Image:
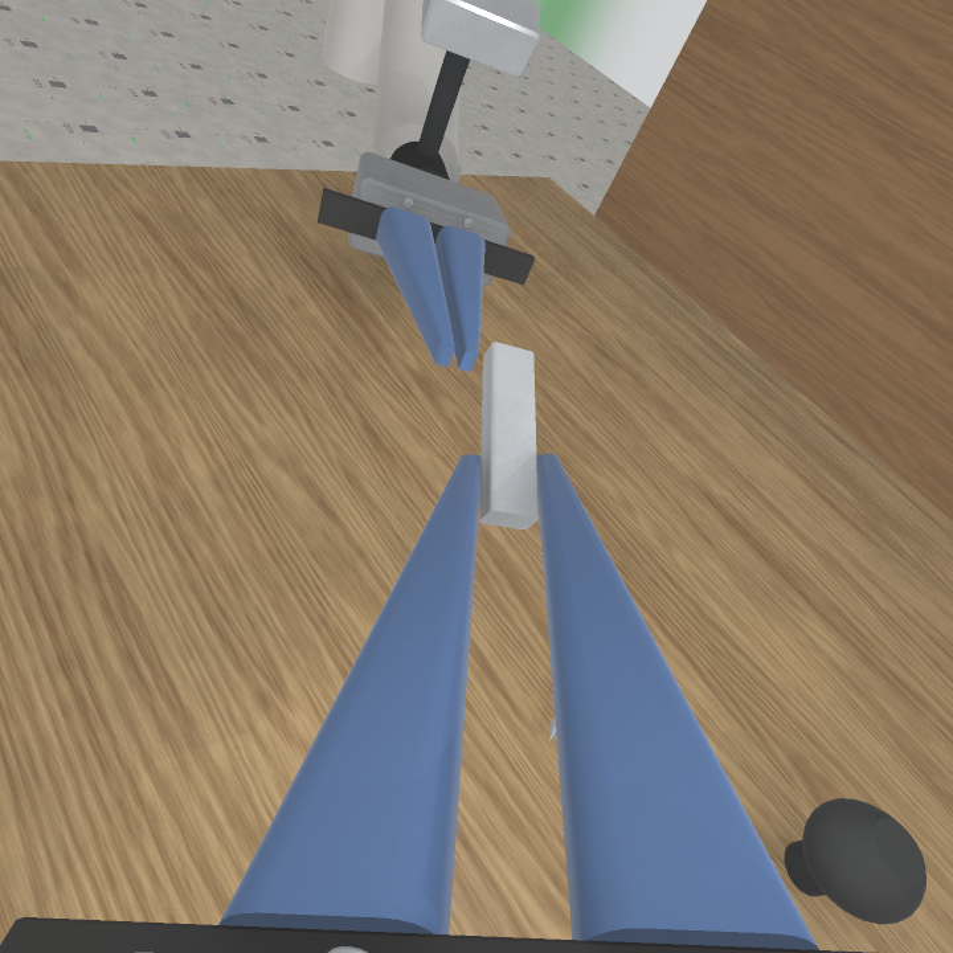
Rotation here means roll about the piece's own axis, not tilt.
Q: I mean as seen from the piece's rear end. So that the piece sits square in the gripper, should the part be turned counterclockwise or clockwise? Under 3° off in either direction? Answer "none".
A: Counterclockwise
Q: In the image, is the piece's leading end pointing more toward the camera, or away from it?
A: Away
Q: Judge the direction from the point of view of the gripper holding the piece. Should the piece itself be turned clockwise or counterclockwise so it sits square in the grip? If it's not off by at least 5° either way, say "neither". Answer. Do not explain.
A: Counterclockwise
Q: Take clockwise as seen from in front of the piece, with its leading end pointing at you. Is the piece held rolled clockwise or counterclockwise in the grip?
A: Counterclockwise
